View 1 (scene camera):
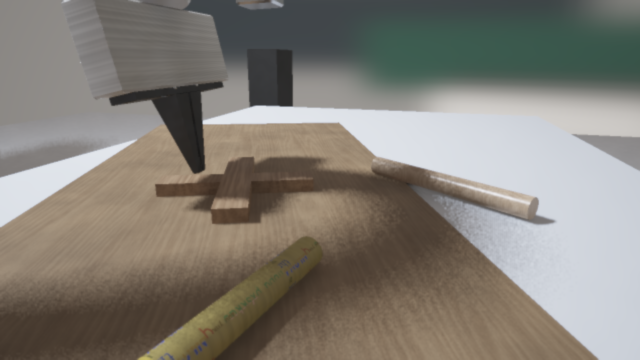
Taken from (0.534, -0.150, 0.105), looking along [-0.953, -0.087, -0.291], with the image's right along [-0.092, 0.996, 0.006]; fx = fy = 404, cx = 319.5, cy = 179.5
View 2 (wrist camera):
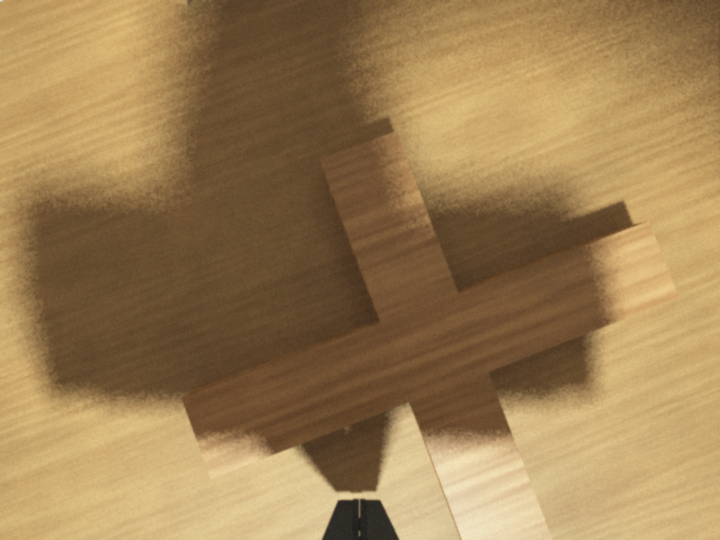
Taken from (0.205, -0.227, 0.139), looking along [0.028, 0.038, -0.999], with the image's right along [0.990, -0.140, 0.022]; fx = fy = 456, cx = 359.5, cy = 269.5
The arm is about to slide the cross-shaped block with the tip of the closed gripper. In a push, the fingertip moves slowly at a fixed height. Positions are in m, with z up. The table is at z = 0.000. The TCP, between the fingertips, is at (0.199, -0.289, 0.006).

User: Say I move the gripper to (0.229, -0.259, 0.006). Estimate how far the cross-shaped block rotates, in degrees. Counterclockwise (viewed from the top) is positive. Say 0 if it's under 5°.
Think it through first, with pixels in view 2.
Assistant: The push goes from (359, 506) to (448, 385).
In view 2, it goes mostly up.
The center of mass is at (431, 344).
The push's line passes right of the center of mass.
Pushing up, right of the center of mass, turns it counterclockwise.
Answer: 12

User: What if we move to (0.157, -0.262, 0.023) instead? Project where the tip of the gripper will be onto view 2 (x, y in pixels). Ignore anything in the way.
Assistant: (179, 455)

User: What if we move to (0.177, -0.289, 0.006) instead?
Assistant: (283, 518)
